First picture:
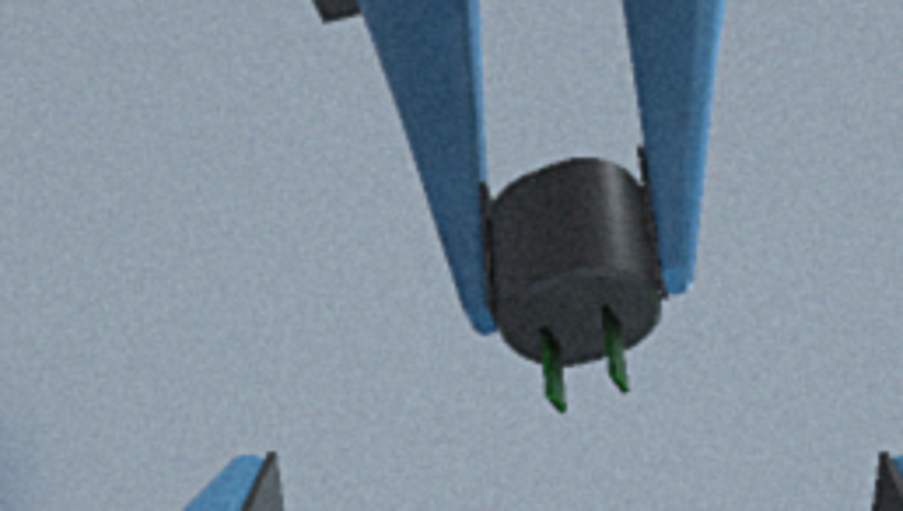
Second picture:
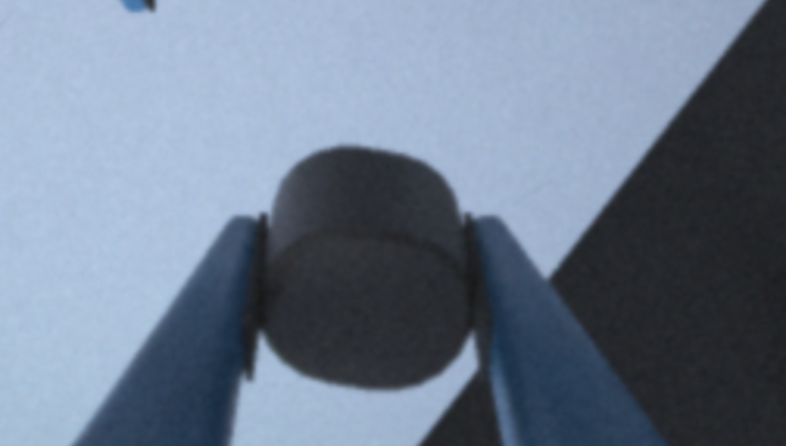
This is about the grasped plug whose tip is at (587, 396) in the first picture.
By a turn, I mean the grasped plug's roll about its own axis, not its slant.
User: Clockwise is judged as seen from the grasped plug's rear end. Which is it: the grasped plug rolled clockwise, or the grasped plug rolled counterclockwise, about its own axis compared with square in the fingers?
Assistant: Clockwise
